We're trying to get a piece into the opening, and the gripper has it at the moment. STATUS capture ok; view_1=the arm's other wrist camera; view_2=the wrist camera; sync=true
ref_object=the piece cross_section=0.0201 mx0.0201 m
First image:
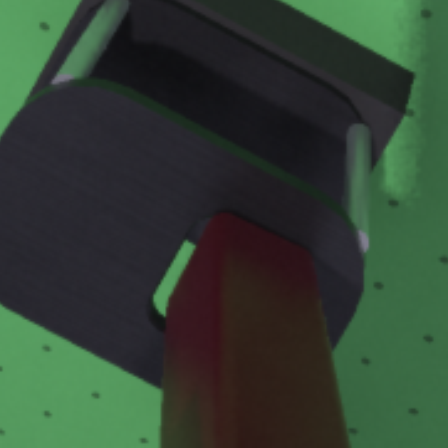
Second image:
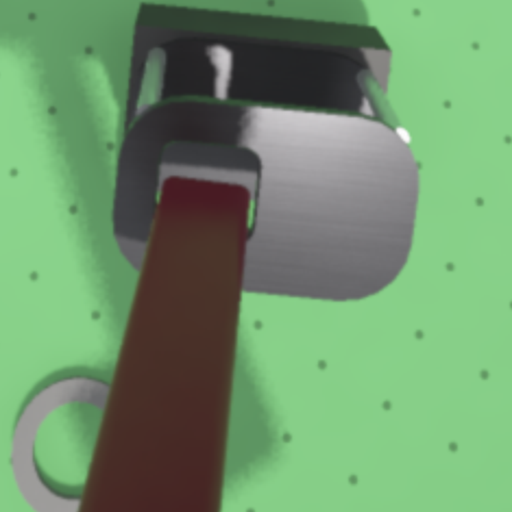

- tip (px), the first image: (240, 284)
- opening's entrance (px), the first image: (228, 294)
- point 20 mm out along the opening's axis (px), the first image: (213, 365)
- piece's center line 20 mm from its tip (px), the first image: (244, 344)
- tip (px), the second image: (203, 219)
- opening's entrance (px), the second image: (207, 193)
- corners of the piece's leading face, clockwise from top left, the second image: (162, 174), (252, 185), (243, 264), (156, 252)
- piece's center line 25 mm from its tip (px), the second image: (190, 293)
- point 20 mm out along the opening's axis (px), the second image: (207, 236)
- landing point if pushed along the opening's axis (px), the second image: (203, 212)
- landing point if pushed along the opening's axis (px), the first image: (242, 273)

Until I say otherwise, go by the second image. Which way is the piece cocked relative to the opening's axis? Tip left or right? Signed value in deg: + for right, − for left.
6

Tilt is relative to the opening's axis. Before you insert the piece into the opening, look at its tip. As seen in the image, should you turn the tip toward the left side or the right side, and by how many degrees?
The left side, 6 degrees

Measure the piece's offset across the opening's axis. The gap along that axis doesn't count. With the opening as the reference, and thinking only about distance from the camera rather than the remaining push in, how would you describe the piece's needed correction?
Closer to the camera

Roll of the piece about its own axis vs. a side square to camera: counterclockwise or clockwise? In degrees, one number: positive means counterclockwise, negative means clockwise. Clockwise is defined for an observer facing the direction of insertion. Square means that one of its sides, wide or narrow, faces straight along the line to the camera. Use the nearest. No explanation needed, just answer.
4

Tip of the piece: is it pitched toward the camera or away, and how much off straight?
Toward, 8°

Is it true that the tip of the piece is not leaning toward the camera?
No
